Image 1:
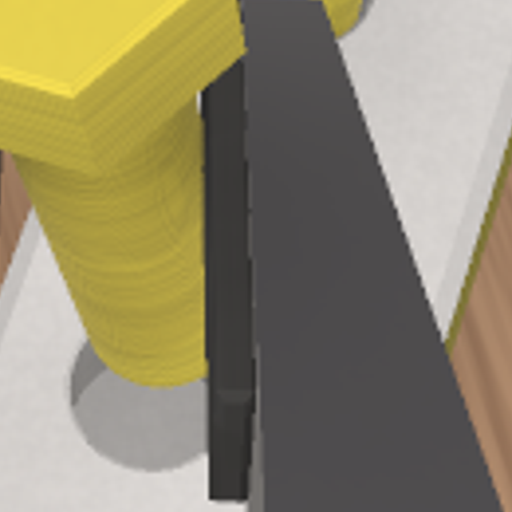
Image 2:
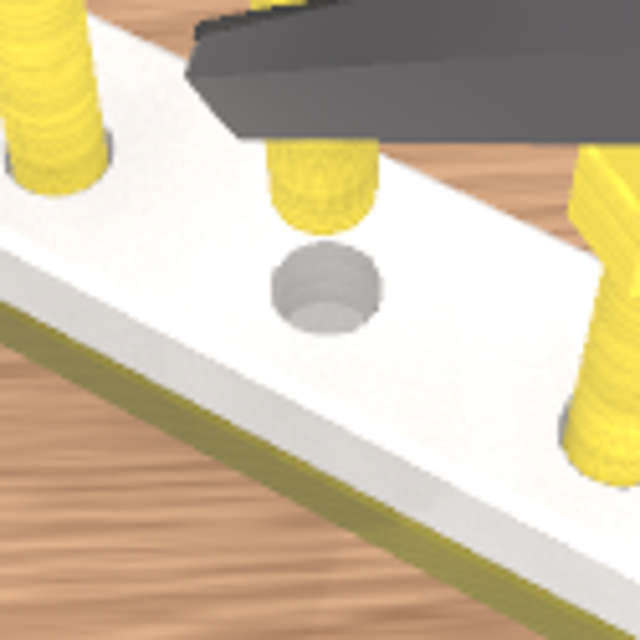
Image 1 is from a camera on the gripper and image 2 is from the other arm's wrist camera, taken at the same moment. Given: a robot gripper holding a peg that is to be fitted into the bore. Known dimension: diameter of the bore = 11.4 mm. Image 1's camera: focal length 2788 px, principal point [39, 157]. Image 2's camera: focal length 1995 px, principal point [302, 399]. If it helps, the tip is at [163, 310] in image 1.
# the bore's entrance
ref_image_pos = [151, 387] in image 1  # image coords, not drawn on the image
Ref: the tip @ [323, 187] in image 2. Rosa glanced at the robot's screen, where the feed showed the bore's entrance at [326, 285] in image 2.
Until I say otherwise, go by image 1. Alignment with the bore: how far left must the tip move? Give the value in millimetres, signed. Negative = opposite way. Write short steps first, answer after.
Tip at [163, 310], bore at [151, 387]
Gap along the axis ≈ 16.6 mm
Pushed straight in, it lands at [157, 381]
Its miss has a component of 4.7 px right
Scale that way ≈ 14.34 px/mm
Offset = 4.7 / 14.34 = 0.3 mm
Answer: 0.3
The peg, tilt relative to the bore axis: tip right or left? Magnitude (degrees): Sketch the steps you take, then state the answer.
Tip at [163, 310]
30 mm back along its center line: [110, 145]
If it were straight, that would be at [179, 146]
The difference has a component of 69.1 px left
At about 18.46 px/mm, that's 69.1 / 18.46 = 3.7 mm
Its top leans asin(3.7 / 30) = 7° that way, so its tip points right
Answer: 7° right
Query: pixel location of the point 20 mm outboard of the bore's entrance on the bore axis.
[159, 301]
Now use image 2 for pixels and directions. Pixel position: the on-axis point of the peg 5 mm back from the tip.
[322, 161]
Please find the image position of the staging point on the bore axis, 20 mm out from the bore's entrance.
[327, 170]
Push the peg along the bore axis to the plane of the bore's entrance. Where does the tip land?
[322, 282]
